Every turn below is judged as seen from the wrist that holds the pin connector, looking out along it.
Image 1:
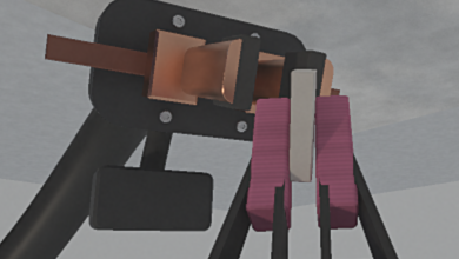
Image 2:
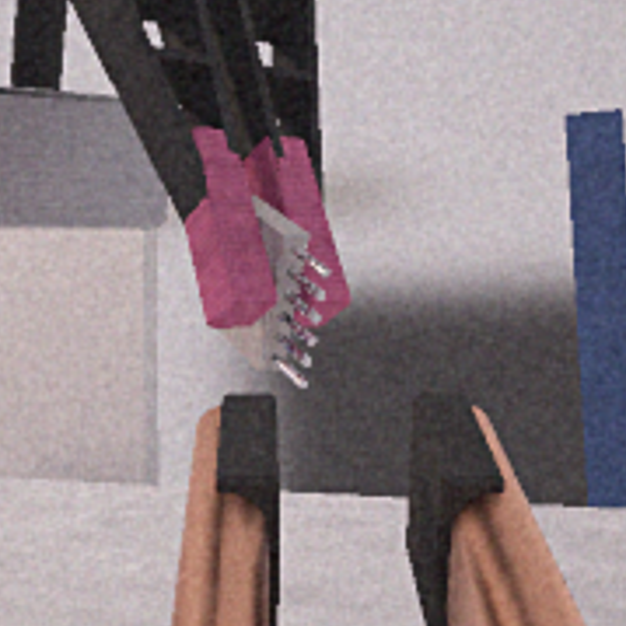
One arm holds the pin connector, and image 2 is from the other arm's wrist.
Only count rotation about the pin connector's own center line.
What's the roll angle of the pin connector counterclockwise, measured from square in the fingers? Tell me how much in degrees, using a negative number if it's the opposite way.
-5
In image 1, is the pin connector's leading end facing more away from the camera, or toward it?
away
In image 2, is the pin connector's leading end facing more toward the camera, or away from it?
toward
